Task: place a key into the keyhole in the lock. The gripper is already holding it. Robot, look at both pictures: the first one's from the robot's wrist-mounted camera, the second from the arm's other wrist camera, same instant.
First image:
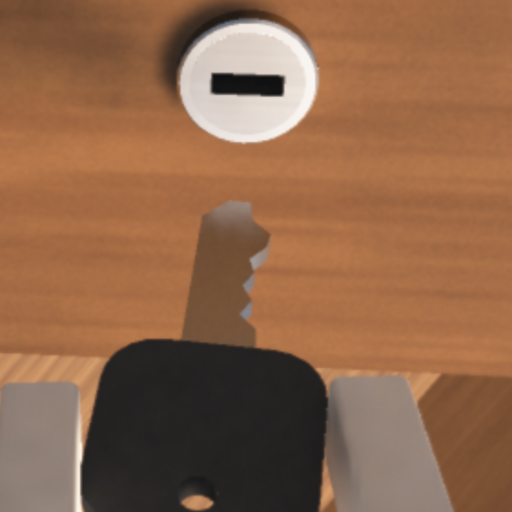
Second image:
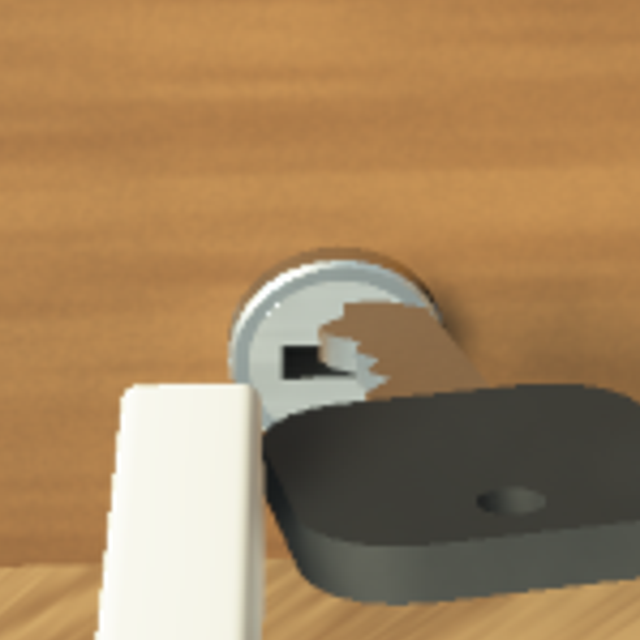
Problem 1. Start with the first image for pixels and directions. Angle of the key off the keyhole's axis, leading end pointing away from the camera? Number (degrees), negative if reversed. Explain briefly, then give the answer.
If it were straight, the key would be seen about 34° from end-on
It's seen about 44° from end-on
Its rear end leans 44 - 34 = 10° away from the camera, so its leading end points toward the camera
So: -10
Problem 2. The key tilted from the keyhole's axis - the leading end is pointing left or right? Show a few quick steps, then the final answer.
Leading end at (239, 208)
30 mm back along its center line: (211, 402)
If it were straight, that would be at (246, 368)
The difference has a component of 36.7 px left
At about 9.47 px/mm, that's 36.7 / 9.47 = 3.9 mm
Its rear end leans asin(3.9 / 30) = 7° that way, so its leading end points right
So: Right
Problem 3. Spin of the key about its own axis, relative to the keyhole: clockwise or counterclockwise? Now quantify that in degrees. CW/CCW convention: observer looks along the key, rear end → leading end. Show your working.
Across its leading end, its midline runs from (229, 207) to (250, 209)
Matched to the keyhole, that would run from (229, 207) to (250, 210)
So it's rolled about 2° counterclockwise
So: 2° counterclockwise
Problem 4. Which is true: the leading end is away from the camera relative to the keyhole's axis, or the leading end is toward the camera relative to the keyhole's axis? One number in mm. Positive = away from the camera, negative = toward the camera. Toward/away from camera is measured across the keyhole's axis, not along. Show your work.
The first image: leading end at (239, 208), keyhole at (247, 84)
The second image: leading end at (361, 317), keyhole at (338, 361)
Let g be the gap along the axis, d the offset away from the first image's camera, and s the offset to the right in the first image
s ≈ -1.7 mm
In the first image it looks 15.1 mm out along the axis: 0.48 g + 0.88 d + 0.01 s = 15.1
In the second image it looks -2.9 mm out along the axis: 0.48 g - 0.87 d - 0.05 s = -2.9
Solving: g = 12.5 mm, d = 10.3 mm
So: +10.3
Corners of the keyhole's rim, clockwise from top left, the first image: (211, 72), (285, 75), (283, 96), (209, 93)
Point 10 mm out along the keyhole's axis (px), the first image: (249, 124)
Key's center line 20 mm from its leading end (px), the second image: (421, 402)
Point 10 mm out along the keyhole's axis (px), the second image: (349, 422)
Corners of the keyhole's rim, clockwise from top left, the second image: (281, 345), (396, 342), (395, 376), (281, 379)
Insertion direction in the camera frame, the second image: [-0.07, -0.37, 0.92]
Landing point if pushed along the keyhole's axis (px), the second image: (347, 244)
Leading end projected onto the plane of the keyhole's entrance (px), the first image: (237, 155)
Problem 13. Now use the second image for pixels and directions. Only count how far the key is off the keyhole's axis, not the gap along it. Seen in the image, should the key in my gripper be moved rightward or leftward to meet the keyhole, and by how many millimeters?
Leftward, 2.4 mm
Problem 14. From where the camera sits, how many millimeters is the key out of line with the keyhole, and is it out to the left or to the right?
2.4 mm, to the right
